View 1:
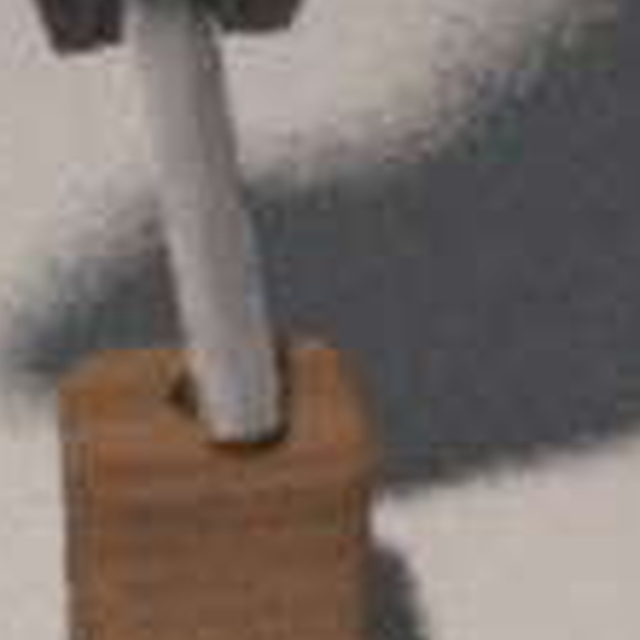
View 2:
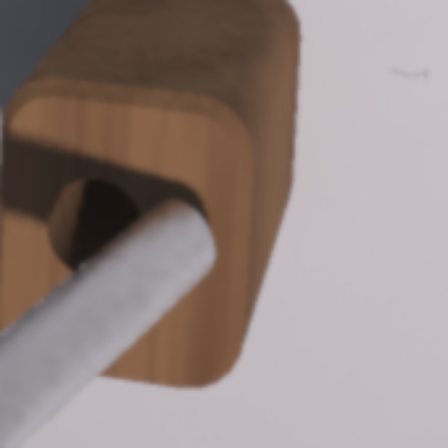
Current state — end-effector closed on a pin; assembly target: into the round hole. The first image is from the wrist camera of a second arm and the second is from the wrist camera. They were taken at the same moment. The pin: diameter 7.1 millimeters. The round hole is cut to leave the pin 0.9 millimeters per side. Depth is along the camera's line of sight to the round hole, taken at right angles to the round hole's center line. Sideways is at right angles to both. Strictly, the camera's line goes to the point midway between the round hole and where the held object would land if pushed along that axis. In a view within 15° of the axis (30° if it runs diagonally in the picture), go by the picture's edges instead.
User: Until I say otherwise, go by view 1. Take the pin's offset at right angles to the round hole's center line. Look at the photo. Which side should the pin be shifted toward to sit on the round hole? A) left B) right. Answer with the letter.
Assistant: A
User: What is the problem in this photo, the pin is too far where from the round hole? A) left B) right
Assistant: B
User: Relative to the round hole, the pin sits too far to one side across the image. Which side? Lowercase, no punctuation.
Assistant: right
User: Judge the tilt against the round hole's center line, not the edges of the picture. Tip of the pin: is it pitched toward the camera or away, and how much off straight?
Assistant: Toward, 22°
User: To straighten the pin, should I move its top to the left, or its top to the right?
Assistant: Top to the right
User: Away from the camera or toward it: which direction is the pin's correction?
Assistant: Away from the camera.
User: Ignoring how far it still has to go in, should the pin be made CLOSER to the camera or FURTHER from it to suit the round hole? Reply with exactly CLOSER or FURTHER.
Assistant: FURTHER
